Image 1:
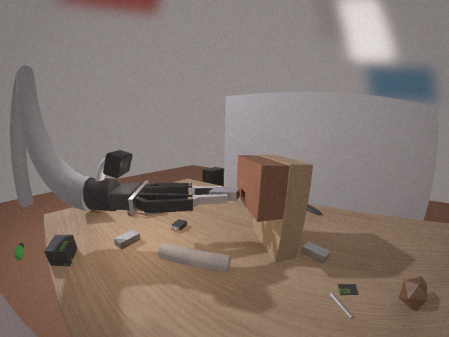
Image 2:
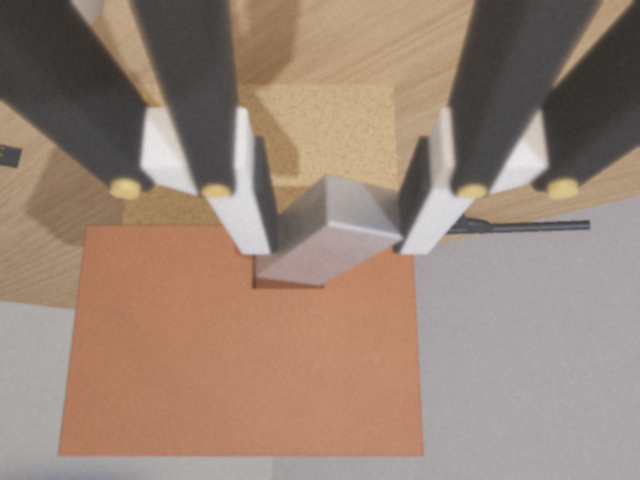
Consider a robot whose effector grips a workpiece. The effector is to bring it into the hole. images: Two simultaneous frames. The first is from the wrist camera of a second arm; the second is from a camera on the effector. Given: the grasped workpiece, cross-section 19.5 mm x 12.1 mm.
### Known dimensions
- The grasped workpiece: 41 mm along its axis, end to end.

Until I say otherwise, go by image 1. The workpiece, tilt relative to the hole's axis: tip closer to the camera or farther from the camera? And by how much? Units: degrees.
28° closer
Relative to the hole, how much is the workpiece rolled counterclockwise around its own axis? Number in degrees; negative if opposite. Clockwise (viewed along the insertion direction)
0
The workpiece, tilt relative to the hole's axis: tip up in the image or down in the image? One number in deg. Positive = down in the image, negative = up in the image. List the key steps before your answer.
Tip at [238, 194]
30 mm back along its center line: [218, 193]
If it were straight, that would be at [217, 195]
The difference has a component of 1.7 px up in the image
At about 0.7 px/mm, that's 1.7 / 0.7 = 2.4 mm
Its rear end leans asin(2.4 / 30) = 5° that way, so its tip points down in the image
Answer: 5
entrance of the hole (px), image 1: [242, 194]
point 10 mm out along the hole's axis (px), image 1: [236, 194]
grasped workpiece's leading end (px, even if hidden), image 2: [287, 260]
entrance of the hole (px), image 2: [288, 266]
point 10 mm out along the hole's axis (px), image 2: [286, 257]
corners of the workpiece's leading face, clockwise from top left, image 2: [257, 237], [316, 247], [317, 283], [256, 275]
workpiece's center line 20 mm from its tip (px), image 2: [322, 236]
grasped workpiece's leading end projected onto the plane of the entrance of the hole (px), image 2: [288, 266]
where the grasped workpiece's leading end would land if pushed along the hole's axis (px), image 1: [242, 194]
